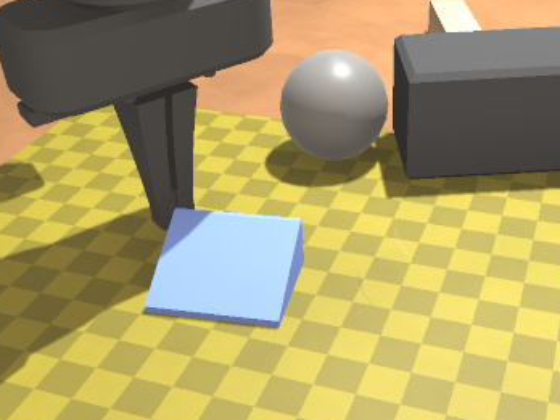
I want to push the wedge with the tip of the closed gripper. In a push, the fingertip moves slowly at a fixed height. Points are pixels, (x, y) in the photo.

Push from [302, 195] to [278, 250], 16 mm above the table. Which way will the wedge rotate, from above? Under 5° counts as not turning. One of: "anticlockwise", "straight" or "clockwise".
clockwise
